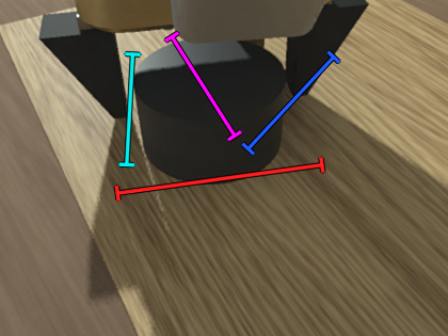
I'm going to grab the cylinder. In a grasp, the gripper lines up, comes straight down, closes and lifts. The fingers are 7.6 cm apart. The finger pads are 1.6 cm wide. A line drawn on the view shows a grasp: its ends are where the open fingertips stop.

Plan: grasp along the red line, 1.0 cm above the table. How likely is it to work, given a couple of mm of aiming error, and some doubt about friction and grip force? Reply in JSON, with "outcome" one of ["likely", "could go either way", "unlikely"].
{"outcome": "unlikely"}
